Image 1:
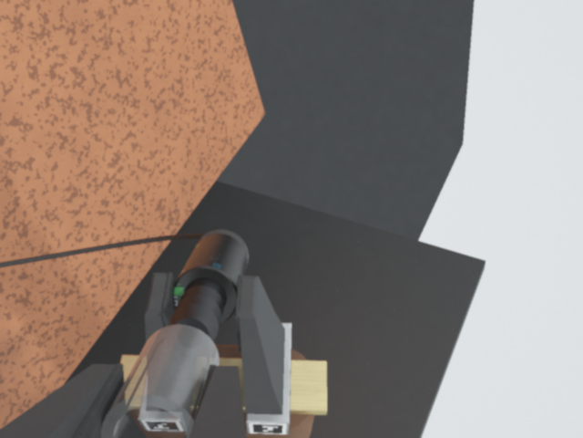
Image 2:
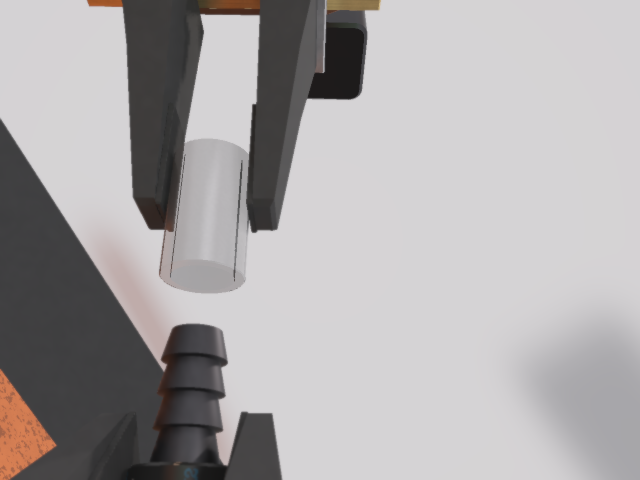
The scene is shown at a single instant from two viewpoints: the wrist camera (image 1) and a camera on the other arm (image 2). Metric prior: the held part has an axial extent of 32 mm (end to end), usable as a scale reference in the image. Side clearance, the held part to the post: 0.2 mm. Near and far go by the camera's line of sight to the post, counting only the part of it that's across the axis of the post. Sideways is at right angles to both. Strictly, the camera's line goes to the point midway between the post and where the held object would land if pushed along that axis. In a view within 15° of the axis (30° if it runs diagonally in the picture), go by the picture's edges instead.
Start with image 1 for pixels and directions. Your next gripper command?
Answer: It's lined up and straight, so push it straight on.
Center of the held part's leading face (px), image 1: [181, 359]
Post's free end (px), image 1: [189, 336]
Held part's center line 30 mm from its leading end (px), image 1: [152, 431]
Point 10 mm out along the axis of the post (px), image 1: [183, 354]
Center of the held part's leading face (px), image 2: [202, 278]
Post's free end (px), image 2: [197, 331]
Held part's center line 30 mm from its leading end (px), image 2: [212, 169]
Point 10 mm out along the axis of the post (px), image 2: [201, 289]
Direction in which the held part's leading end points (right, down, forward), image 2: [0.00, 0.89, -0.45]
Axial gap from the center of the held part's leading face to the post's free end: 12.7 mm
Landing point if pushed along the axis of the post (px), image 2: [197, 331]
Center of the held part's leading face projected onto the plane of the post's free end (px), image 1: [189, 336]
